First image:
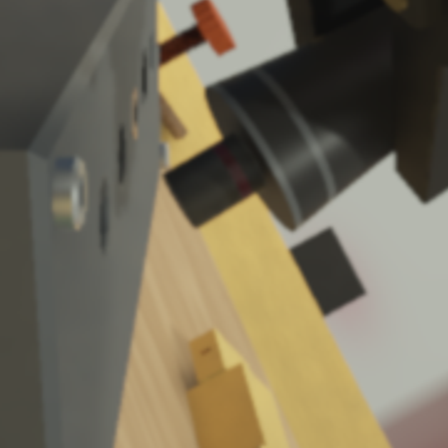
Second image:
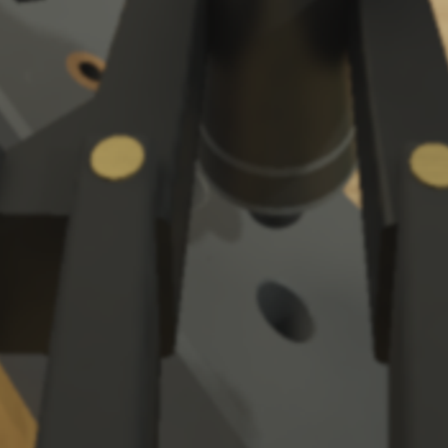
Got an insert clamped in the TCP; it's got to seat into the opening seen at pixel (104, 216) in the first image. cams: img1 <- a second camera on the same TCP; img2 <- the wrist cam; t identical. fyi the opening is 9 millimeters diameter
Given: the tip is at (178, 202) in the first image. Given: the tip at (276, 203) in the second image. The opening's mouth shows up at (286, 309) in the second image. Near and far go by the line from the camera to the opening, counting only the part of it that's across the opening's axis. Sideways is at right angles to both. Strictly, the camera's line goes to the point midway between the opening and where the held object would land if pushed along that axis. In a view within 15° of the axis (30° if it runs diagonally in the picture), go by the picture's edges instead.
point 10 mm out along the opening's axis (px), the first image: (191, 214)
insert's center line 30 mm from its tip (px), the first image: (368, 88)
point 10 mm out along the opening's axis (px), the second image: (324, 252)
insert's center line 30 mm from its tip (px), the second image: (278, 29)
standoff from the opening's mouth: 8.1 mm
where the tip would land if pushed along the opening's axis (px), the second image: (247, 248)
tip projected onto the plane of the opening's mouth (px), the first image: (113, 203)

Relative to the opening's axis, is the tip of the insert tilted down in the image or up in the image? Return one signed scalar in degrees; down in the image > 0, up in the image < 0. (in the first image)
31

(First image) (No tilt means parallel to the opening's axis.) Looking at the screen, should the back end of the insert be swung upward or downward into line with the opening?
downward

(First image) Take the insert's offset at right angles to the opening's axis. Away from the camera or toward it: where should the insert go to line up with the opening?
Toward it

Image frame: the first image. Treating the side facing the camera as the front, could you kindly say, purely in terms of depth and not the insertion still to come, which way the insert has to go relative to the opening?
Toward the front

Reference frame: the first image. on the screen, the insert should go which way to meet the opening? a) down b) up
a

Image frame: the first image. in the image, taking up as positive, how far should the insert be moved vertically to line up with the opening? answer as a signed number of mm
-1.6 mm

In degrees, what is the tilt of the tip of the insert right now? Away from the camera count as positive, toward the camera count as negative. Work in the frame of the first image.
-7°

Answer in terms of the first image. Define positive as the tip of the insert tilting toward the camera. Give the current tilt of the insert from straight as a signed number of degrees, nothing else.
7
